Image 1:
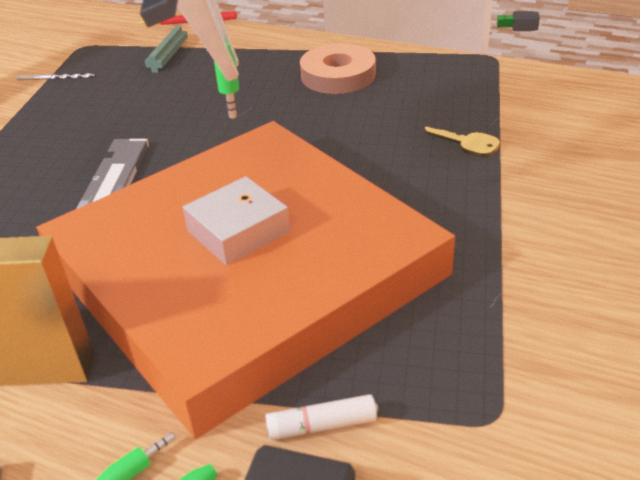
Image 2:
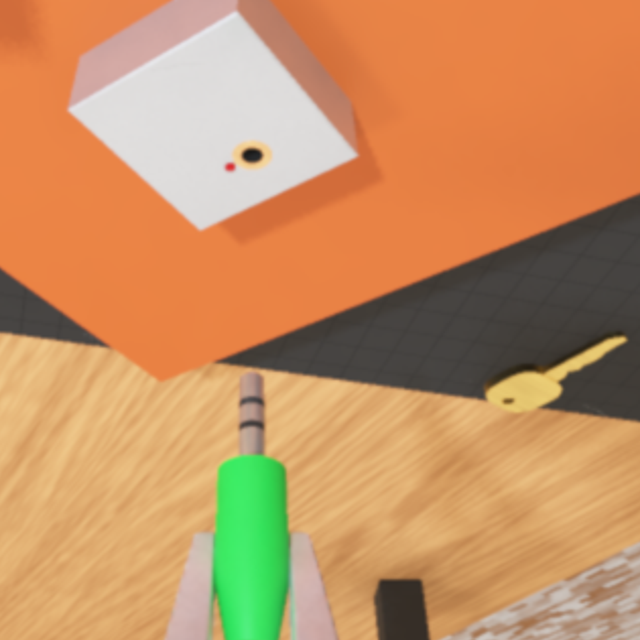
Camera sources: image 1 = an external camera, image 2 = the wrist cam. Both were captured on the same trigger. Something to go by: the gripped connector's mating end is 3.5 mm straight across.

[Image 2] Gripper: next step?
It's lined up and straight, so slide it straight in.
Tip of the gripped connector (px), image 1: [233, 117]
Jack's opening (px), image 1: [244, 197]
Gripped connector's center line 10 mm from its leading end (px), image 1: [230, 97]
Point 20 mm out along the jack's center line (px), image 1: [239, 163]
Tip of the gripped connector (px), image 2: [251, 376]
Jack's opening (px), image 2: [252, 155]
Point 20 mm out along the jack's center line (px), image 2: [252, 241]
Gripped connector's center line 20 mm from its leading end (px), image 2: [251, 518]
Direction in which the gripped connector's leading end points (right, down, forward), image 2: [0.00, -0.69, 0.73]
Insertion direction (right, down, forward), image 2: [0.00, -0.69, 0.73]
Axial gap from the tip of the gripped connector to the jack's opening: 44.7 mm
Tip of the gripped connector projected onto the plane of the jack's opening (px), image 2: [251, 155]
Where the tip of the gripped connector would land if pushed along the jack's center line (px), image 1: [244, 197]
